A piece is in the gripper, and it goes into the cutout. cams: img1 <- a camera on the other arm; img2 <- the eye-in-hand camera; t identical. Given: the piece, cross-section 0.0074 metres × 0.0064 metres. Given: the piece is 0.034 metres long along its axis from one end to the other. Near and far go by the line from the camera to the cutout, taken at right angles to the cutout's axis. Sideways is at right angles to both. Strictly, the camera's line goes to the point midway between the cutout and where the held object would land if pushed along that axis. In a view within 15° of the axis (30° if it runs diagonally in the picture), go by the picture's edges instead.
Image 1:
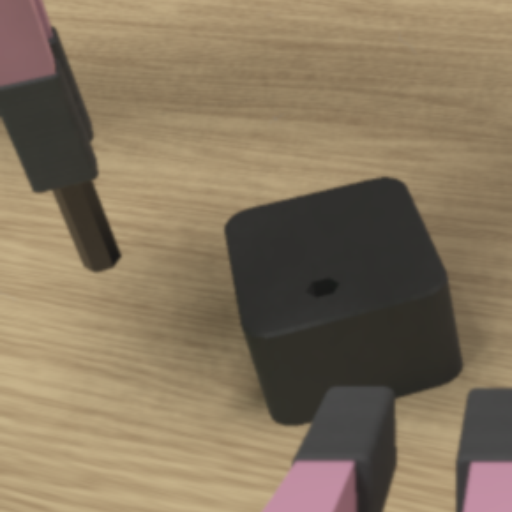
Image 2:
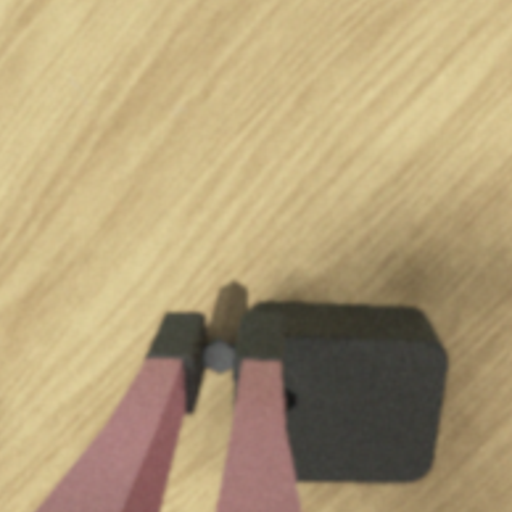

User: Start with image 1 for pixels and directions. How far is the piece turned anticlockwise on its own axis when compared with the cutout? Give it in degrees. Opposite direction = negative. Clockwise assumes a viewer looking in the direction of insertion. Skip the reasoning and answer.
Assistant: 3
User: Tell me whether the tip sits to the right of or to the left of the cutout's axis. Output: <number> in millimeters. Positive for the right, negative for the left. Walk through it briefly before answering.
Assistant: Tip at [103, 263], cutout at [322, 287]
Gap along the axis ≈ 27.6 mm
Pushed straight in, it lands at [145, 369]
Its miss has a component of 193.4 px to the left
Scale that way ≈ 4.7 px/mm
Offset = 193.4 / 4.7 = 41.1 mm
=> -41.1
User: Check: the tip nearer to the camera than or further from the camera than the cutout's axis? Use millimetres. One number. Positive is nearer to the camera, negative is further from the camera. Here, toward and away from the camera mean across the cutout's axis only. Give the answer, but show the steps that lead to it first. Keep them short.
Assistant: Image 1: tip at [103, 263], cutout at [322, 287]
Image 2: tip at [234, 294], cutout at [284, 400]
Let g be the gap along the axis, d the offset away from image 1's camera, and s the offset to the right in image 1
s ≈ -41.2 mm
In image 1 it looks 15.1 mm out along the axis: 0.83 g + 0.55 d + 0.05 s = 15.1
In image 2 it looks -10.4 mm across the axis (right is positive): 1.0 d = -10.4
Solving: g = 27.6 mm, d = -10.4 mm
=> 10.4
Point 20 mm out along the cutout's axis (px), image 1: [303, 214]
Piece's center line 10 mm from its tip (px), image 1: [86, 221]
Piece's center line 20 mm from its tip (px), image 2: [226, 328]
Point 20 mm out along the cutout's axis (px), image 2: [285, 436]
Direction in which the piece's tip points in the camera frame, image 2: [-0.02, -0.28, 0.96]
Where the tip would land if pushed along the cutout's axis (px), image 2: [239, 259]
